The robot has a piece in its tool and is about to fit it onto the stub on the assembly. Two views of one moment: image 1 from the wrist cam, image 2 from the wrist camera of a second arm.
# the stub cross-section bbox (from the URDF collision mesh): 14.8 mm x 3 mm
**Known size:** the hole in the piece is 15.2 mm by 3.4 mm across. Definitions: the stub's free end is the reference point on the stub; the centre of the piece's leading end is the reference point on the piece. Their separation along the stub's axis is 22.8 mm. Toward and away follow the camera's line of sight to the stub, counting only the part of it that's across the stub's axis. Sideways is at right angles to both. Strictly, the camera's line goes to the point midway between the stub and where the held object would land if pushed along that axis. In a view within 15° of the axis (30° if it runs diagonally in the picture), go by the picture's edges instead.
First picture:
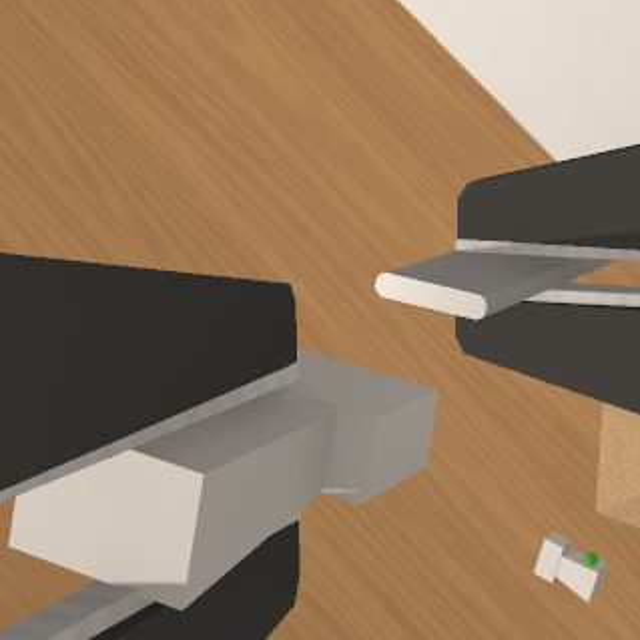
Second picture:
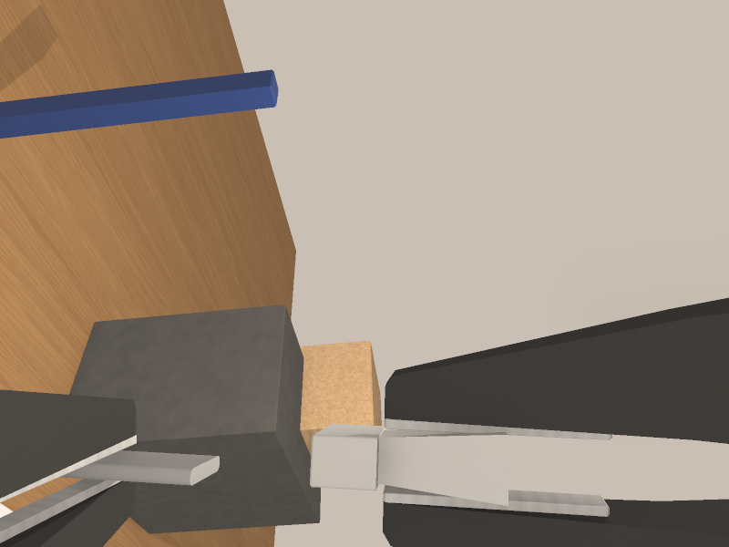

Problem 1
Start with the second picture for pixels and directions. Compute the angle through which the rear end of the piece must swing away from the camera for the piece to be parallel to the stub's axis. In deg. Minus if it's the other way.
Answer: -1
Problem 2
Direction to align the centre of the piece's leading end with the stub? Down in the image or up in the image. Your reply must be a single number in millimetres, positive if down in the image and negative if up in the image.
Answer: 4.2
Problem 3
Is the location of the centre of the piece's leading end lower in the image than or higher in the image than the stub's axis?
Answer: Higher
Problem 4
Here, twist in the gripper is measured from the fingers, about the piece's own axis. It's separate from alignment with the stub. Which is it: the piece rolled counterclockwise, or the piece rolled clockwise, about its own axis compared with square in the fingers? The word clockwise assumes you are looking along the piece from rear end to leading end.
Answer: Clockwise
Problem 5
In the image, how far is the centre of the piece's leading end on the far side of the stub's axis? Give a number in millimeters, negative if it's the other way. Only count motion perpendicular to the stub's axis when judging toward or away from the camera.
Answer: -6.2
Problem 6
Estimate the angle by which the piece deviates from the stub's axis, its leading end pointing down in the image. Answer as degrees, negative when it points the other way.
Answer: 0
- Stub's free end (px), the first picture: (430, 295)
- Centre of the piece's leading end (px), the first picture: (347, 402)
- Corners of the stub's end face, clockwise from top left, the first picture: (377, 270), (487, 296), (483, 321), (374, 295)
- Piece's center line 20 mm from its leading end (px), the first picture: (205, 465)
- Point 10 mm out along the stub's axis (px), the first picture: (381, 313)
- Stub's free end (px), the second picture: (205, 469)
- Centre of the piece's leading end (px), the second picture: (321, 452)
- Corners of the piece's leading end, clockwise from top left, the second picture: (311, 434), (331, 423), (329, 466), (309, 487)
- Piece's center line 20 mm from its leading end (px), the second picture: (435, 458)
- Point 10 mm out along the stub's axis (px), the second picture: (257, 472)
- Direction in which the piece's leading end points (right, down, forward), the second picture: [-0.99, -0.02, 0.10]
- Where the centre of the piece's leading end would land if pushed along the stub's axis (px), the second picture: (196, 445)
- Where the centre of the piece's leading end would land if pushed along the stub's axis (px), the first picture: (463, 349)
